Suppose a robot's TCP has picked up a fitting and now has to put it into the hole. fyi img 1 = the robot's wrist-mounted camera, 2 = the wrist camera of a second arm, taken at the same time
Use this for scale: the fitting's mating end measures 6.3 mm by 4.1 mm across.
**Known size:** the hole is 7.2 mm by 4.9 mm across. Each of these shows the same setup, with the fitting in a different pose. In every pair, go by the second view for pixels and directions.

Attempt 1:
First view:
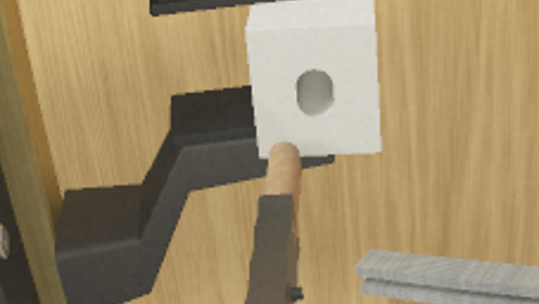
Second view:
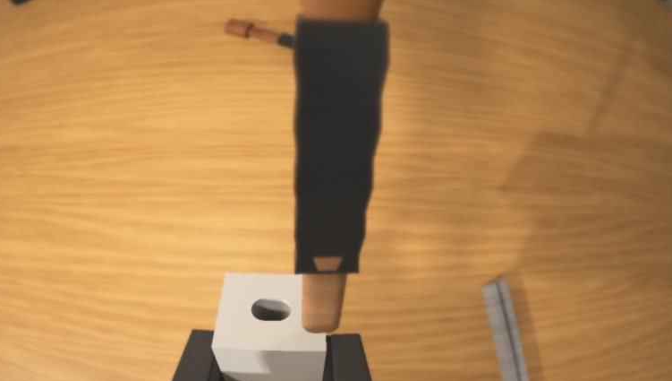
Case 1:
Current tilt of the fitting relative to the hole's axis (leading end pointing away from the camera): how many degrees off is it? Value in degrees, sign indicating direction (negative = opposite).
0

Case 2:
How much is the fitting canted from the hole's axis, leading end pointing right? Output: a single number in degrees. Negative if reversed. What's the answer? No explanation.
0
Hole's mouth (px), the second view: (271, 309)
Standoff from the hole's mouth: 0.26 cm

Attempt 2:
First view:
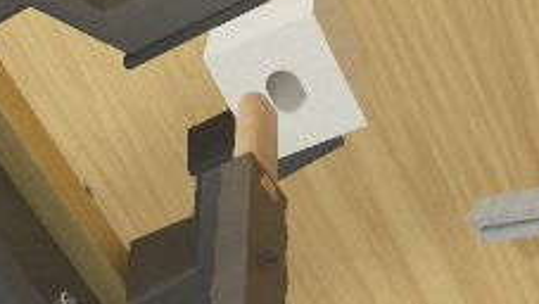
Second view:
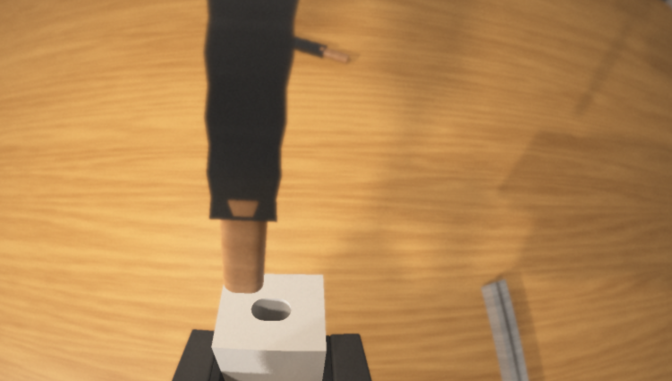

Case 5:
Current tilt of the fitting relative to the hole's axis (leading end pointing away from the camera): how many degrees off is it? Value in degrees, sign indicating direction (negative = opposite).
2

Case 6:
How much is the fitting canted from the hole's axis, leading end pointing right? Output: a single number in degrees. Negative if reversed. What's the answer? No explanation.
-6
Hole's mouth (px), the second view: (271, 309)
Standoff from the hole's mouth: 0.95 cm

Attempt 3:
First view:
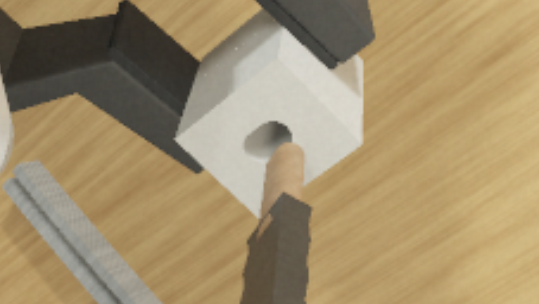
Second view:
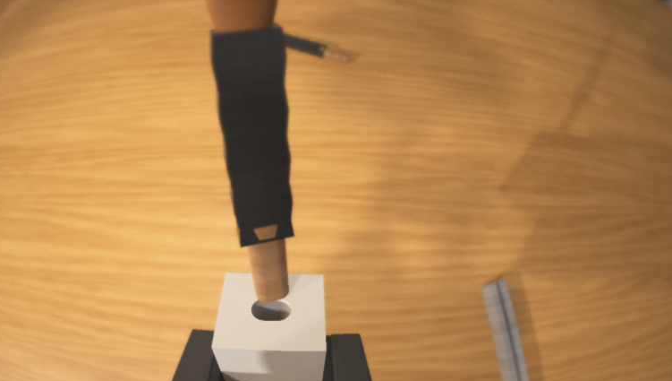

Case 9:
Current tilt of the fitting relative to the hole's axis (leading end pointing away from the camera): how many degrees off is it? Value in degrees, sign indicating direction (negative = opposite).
0

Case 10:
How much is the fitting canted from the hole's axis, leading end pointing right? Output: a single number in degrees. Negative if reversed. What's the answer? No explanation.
2
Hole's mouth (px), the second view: (271, 309)
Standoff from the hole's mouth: 0.02 cm

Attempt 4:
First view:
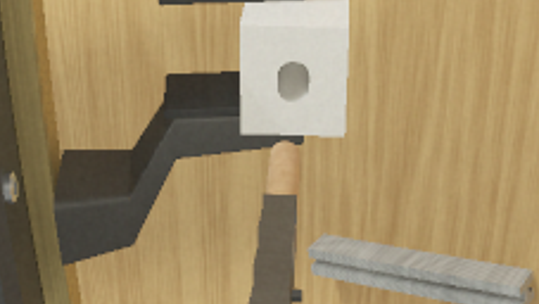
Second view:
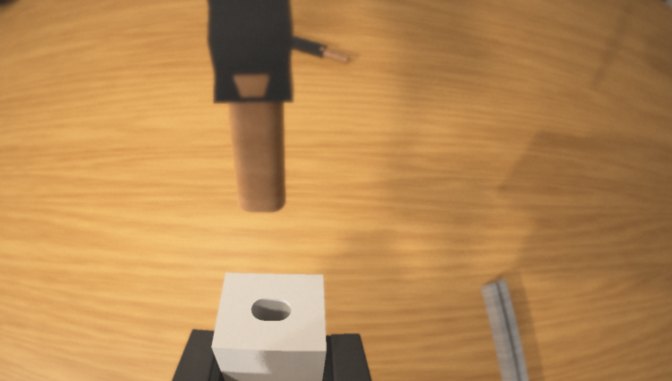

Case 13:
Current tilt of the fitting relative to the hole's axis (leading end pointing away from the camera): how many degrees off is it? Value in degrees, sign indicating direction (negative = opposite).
0

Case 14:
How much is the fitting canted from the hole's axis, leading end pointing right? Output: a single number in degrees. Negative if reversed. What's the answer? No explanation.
0
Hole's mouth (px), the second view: (271, 309)
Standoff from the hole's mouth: 2.39 cm
